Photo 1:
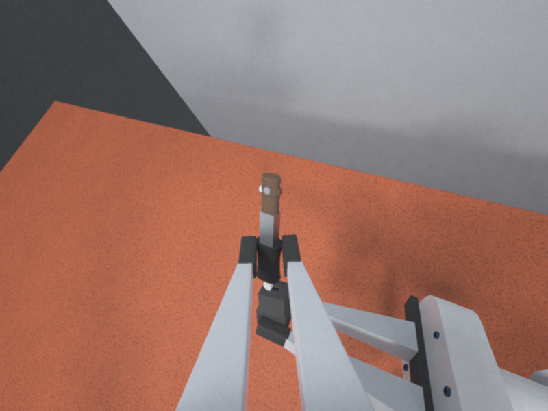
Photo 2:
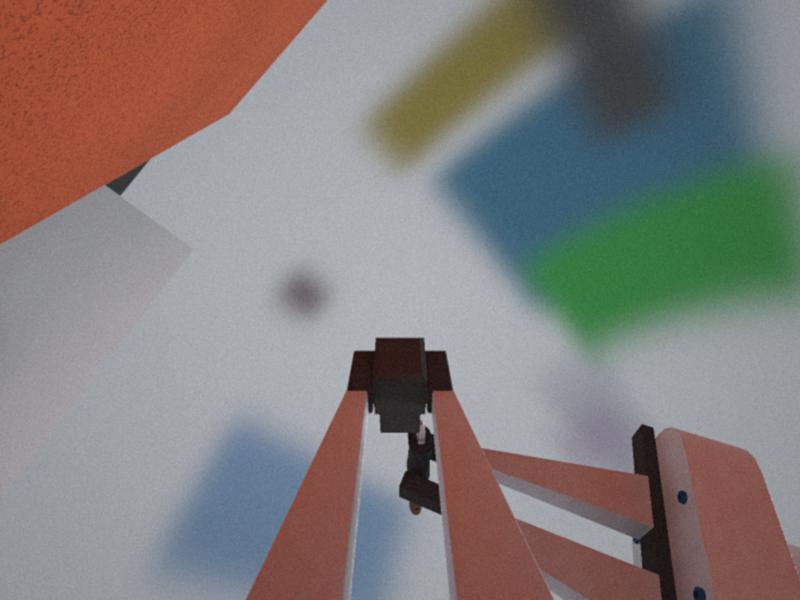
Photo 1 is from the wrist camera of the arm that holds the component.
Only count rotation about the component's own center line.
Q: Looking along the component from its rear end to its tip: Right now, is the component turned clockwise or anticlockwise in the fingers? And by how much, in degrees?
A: 31 degrees clockwise
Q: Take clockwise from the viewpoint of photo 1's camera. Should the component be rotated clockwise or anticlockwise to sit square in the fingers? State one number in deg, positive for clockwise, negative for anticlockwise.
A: -31
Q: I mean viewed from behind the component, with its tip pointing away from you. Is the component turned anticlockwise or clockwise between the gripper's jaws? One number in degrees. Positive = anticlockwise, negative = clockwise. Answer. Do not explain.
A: -31
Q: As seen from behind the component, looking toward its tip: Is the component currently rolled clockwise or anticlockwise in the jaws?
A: Clockwise
